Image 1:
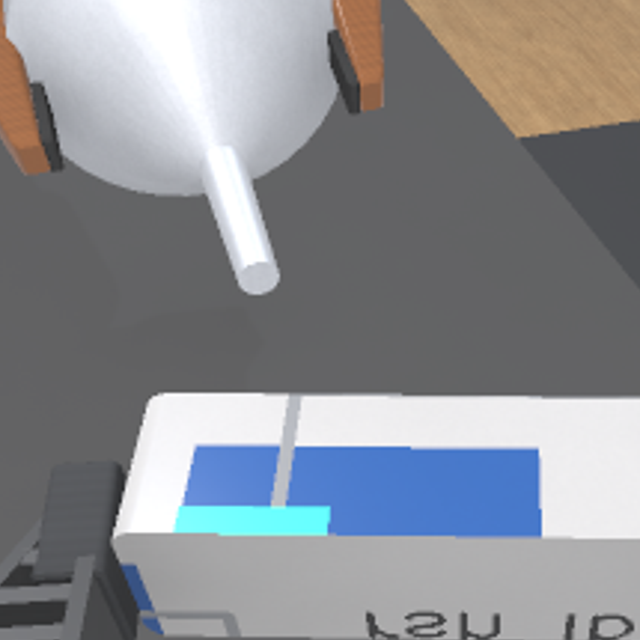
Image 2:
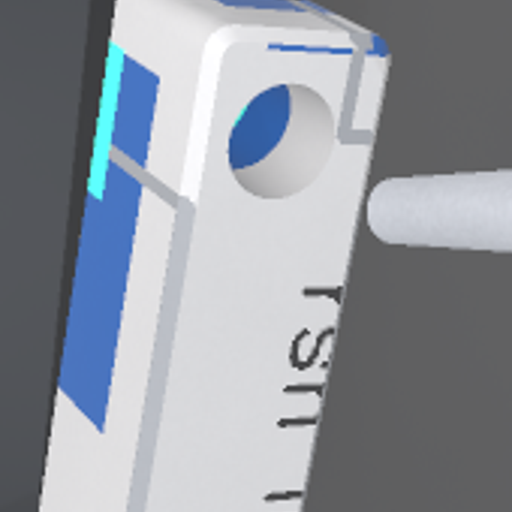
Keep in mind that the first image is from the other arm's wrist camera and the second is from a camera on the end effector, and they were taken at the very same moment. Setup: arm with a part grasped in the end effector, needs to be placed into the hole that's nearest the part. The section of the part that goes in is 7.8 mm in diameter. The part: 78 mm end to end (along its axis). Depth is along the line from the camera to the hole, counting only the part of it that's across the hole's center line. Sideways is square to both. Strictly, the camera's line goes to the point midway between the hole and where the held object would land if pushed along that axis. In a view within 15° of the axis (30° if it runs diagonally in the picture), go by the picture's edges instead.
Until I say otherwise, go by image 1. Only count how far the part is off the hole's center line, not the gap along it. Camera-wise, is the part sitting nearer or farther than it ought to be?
nearer
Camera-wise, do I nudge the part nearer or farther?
farther
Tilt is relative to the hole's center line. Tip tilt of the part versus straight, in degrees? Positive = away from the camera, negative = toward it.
-6°
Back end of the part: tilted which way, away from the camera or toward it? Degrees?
Away from the camera, 6°
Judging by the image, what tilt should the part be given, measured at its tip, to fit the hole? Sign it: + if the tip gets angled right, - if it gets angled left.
-18°
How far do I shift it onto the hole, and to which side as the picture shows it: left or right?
3 mm to the right
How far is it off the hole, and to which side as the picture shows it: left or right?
3 mm to the left
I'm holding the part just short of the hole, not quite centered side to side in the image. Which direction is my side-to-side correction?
Rightward.
